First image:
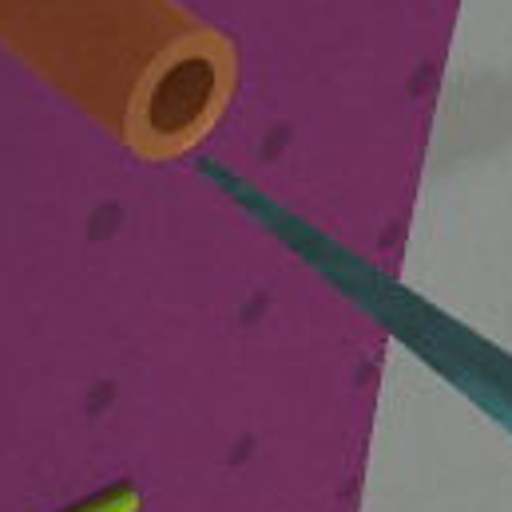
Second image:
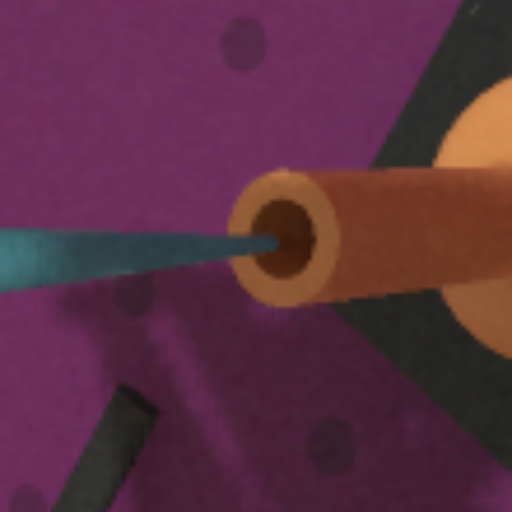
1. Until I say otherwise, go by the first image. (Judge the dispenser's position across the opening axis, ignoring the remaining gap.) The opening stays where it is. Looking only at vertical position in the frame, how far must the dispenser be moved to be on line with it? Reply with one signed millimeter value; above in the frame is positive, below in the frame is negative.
+3.1 mm
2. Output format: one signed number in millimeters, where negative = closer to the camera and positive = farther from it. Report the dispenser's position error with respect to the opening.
-0.9
